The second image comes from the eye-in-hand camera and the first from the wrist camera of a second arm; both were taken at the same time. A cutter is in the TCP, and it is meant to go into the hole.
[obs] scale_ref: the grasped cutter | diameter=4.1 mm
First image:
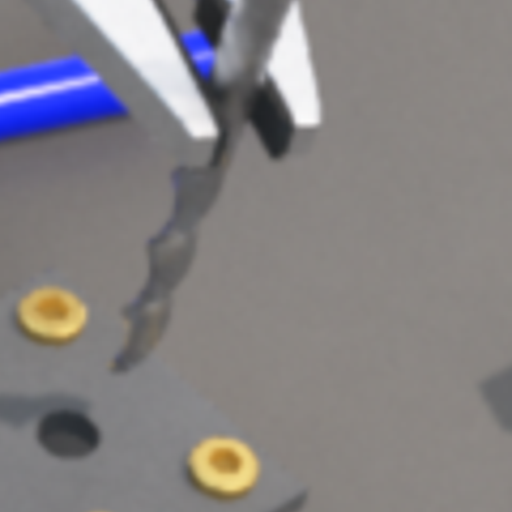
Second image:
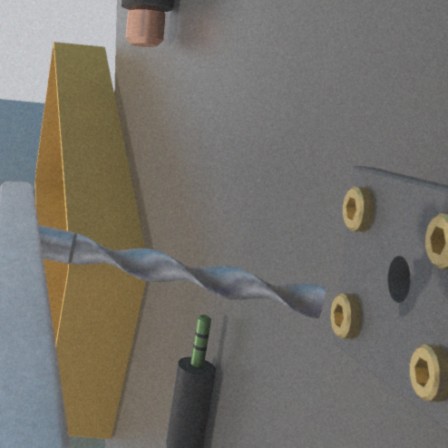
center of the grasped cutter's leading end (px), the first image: (128, 361)
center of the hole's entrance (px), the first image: (68, 434)
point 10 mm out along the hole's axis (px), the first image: (81, 358)
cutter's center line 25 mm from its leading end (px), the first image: (187, 203)
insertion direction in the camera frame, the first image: [-0.08, 0.71, 0.70]
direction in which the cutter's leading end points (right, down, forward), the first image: [-0.13, 0.54, 0.83]
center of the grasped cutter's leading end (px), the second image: (321, 302)
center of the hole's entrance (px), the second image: (398, 279)
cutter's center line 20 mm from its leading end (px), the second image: (162, 268)
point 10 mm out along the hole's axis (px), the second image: (319, 272)
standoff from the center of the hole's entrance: 8 mm
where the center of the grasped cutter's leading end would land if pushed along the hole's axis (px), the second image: (388, 308)
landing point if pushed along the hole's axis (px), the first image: (115, 426)
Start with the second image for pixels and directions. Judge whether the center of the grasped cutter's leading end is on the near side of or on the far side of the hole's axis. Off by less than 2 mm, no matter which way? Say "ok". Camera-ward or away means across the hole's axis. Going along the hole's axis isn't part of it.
far side
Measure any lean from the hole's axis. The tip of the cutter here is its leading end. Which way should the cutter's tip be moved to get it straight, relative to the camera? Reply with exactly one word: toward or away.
away
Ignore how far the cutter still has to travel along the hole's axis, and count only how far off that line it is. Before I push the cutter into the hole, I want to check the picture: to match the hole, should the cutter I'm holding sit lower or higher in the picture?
higher
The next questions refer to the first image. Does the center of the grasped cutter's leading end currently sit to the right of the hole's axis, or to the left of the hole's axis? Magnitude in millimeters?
4 mm right
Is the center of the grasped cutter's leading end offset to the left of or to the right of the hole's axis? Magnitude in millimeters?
4 mm right
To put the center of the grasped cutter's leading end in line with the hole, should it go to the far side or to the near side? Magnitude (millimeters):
2 mm to the near side
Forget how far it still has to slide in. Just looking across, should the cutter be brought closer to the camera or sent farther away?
closer
